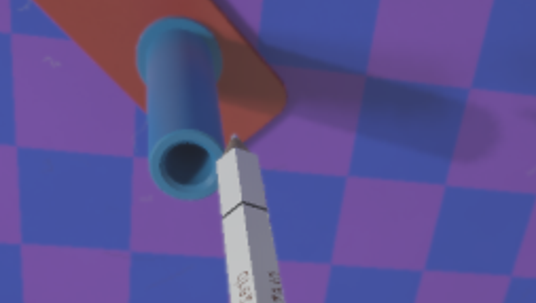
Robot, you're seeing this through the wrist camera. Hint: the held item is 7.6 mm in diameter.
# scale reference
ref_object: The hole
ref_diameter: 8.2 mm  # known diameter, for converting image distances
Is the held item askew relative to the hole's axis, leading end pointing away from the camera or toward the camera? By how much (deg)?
2° away
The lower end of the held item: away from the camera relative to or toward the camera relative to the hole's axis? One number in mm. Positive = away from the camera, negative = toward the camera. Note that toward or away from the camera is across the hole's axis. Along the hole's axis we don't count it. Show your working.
Leading end at [234, 136], hole at [189, 167]
Gap along the axis ≈ 1.2 mm
Pushed straight in, it lands at [233, 133]
Its miss has a component of 30.0 px toward the camera
Scale that way ≈ 5.42 px/mm
Offset = 30.0 / 5.42 = 5.5 mm
So: -5.5
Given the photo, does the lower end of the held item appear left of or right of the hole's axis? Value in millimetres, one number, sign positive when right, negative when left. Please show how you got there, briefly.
Leading end at [234, 136], hole at [189, 167]
Gap along the axis ≈ 1.2 mm
Pushed straight in, it lands at [233, 133]
Its miss has a component of 48.9 px right
Scale that way ≈ 5.89 px/mm
Offset = 48.9 / 5.89 = 8.3 mm
So: 8.3
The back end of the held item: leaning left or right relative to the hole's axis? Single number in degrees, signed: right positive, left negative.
-1
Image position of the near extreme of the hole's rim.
[185, 145]
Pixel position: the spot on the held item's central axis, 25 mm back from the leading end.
[244, 205]
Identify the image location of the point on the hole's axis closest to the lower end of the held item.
[189, 170]
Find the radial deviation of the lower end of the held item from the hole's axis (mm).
10.0
